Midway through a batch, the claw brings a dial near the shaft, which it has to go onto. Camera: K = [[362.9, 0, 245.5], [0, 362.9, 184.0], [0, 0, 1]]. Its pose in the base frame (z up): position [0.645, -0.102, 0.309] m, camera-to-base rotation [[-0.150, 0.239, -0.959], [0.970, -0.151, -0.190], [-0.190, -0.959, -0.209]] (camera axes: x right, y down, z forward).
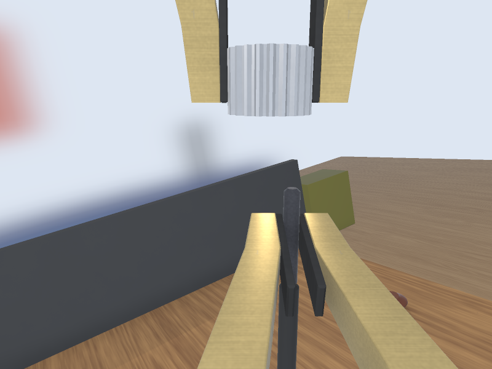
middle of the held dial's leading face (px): [269, 114]
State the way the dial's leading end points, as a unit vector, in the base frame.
[0.00, -0.19, -0.98]
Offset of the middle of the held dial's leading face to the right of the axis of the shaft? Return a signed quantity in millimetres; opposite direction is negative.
-7.2
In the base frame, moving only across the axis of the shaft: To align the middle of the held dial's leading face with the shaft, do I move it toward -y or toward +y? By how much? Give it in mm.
6.9 mm +y
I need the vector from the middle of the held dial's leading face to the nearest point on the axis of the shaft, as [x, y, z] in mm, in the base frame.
[-3.0, 6.9, -1.4]
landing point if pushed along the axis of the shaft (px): [268, 189]
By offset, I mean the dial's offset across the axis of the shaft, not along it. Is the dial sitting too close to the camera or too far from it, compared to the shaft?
Too close
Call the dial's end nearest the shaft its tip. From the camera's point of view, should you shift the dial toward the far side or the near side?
The far side
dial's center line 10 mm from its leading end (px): [269, 77]
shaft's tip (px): [292, 188]
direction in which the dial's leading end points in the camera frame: [0.00, 0.97, 0.24]
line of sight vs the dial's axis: 87 deg
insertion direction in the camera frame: [0.00, 0.97, 0.24]
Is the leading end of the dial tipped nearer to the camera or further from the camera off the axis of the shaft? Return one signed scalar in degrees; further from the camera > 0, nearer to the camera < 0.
0
